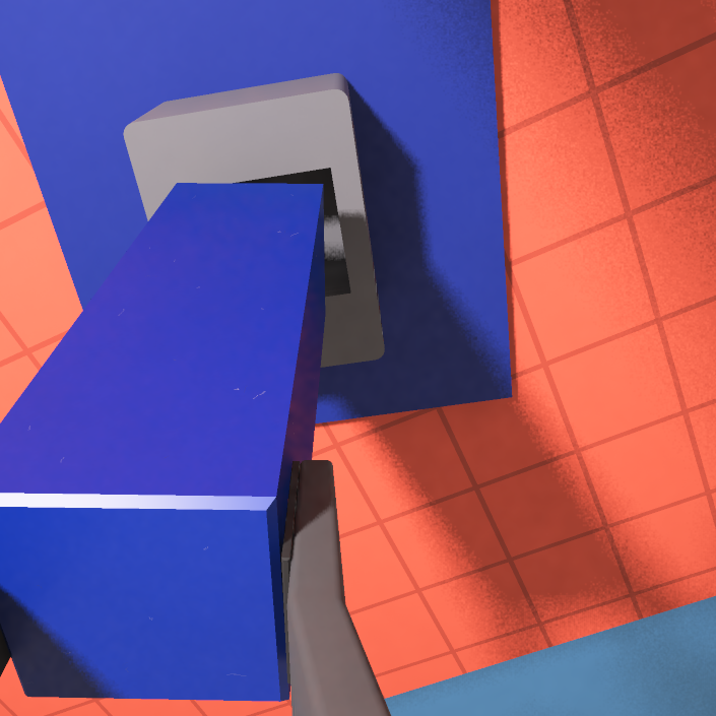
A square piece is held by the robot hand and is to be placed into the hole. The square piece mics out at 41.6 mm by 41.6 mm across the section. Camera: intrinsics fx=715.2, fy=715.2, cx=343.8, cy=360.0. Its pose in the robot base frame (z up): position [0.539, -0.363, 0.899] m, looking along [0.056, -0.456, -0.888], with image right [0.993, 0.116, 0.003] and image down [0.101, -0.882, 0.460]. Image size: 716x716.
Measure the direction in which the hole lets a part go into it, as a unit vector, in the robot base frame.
[0.00, 0.00, -1.00]
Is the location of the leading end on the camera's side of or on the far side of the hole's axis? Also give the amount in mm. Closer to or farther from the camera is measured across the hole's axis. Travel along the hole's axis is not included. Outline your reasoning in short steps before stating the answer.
Leading end at (255, 250), hole at (277, 242)
Gap along the axis ≈ 17.5 mm
Pushed straight in, it lands at (261, 232)
Its miss has a component of 4.4 px towards the camera
Scale that way ≈ 2.97 px/mm
Offset = 4.4 / 2.97 = 1.5 mm
So: Camera's side, 1.5 mm
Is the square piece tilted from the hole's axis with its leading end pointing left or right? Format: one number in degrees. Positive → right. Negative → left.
0
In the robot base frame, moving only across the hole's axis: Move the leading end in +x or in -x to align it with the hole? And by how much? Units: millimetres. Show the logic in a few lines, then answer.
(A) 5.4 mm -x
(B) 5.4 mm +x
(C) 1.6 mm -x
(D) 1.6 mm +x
Move right ≈ 5.8 mm, along [0.98, -0.20, 0.00]
Move away from the camera ≈ 1.5 mm, along [-0.20, -0.98, 0.00]
x: 5.8 × 0.98 + 1.5 × -0.2 = 5.4 mm
So: B
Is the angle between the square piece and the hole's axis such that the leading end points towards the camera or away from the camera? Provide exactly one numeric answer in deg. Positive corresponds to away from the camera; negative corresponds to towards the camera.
-4
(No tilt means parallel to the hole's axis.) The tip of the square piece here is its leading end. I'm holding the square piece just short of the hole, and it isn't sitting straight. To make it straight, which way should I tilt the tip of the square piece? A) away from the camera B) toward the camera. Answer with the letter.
A
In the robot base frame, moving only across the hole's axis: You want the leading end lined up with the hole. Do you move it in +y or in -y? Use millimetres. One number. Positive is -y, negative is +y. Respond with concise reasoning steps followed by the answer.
Move right ≈ 5.8 mm, along [0.98, -0.20, 0.00]
Move away from the camera ≈ 1.5 mm, along [-0.20, -0.98, 0.00]
y: 5.8 × -0.2 + 1.5 × -0.98 = -2.6 mm
So: 2.6
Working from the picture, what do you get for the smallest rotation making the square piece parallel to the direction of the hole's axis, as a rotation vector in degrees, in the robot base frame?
[-4, 1, 0]
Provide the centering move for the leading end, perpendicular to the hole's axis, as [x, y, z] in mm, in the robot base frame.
[5.4, -2.6, 0.0]
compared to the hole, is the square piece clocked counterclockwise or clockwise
clockwise
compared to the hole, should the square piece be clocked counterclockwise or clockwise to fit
counterclockwise
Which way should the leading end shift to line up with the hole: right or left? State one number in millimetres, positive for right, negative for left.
5.8
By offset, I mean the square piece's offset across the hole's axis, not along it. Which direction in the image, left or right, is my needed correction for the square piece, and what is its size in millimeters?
Right, 5.8 mm
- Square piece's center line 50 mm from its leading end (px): (228, 330)
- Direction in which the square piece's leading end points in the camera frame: [0.02, -0.51, 0.86]
